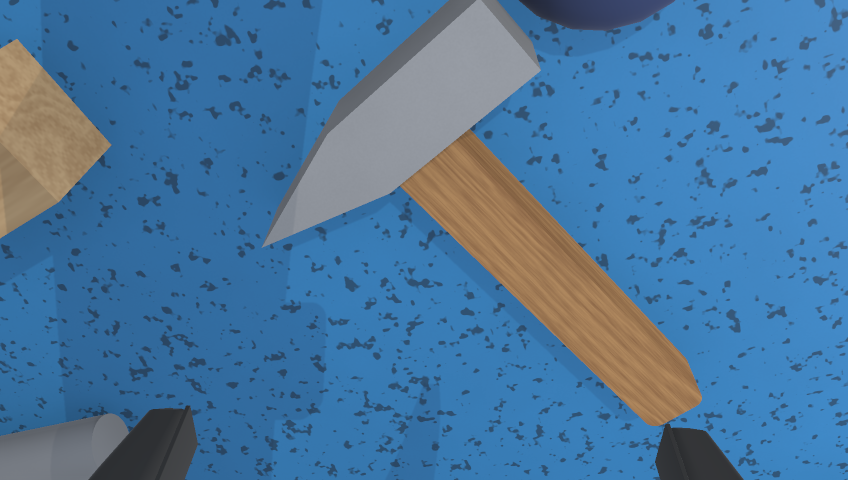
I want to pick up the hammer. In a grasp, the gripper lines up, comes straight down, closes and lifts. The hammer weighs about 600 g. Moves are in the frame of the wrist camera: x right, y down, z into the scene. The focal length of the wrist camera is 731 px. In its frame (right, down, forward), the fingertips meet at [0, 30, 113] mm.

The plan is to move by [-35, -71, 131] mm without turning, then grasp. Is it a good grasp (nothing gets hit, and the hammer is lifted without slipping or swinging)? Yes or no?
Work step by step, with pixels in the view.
Open fingertips: [213, 114] and [429, 121]
Their height above the table: 13 mm
Way in: a finger hits the hammer at [428, 128].
Answer: No

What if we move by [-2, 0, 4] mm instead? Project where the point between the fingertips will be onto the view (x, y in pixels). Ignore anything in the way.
[411, 427]

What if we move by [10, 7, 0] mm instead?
[490, 479]
